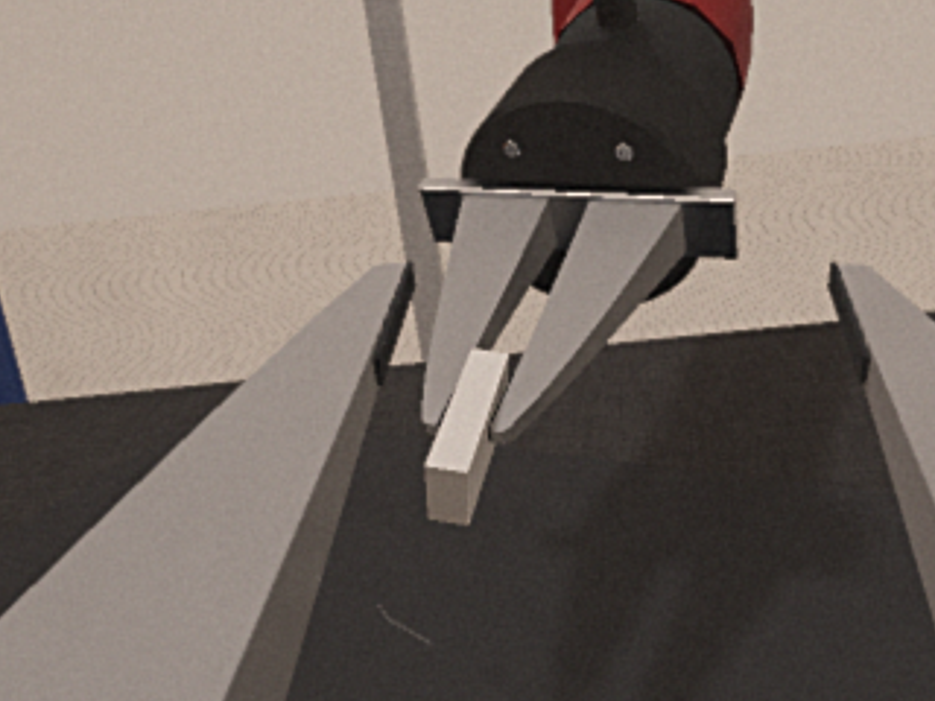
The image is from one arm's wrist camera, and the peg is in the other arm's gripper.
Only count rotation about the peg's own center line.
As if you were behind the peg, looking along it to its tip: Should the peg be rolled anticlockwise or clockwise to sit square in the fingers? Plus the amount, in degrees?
11° clockwise
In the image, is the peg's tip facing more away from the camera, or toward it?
Toward
